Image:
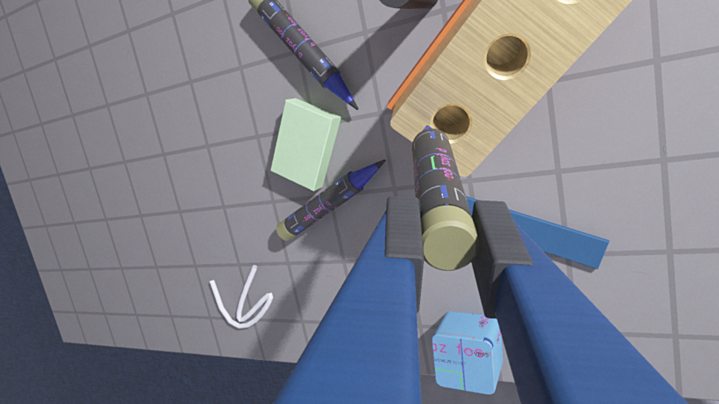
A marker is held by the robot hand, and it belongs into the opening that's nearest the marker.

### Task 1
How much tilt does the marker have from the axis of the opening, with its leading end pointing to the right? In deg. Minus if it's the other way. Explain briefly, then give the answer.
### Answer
Leading end at x=427, y=126
50 mm back along its center line: x=434, y=168
If it were straight, that would be at x=424, y=174
The difference has a component of 10.4 px to the right
At about 2.79 px/mm, that's 10.4 / 2.79 = 3.7 mm
Its tail end leans asin(3.7 / 50) = 4° that way, so its leading end points to the left
Answer: -4
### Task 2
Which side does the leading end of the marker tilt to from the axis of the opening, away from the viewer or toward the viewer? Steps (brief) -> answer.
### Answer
Leading end at x=427, y=126
50 mm back along its center line: x=434, y=168
If it were straight, that would be at x=424, y=174
The difference has a component of 5.4 px toward the viewer
At about 2.5 px/mm, that's 5.4 / 2.5 = 2.2 mm
Its tail end leans asin(2.2 / 50) = 3° that way, so its leading end points away from the viewer
Answer: Away
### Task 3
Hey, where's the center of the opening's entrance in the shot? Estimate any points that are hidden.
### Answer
x=451, y=123
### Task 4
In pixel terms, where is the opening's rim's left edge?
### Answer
x=432, y=124
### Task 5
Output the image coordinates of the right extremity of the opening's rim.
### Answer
x=469, y=123
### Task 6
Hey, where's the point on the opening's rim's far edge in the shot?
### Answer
x=450, y=140
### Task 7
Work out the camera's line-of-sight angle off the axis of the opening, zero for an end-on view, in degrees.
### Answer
20°
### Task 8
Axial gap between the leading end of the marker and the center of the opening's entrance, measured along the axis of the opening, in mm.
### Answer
3.7 mm
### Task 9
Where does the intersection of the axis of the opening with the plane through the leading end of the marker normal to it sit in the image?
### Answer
x=451, y=126
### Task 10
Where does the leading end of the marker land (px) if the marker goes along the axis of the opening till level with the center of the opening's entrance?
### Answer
x=427, y=124
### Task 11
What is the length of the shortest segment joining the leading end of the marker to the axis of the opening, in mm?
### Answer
10.7 mm
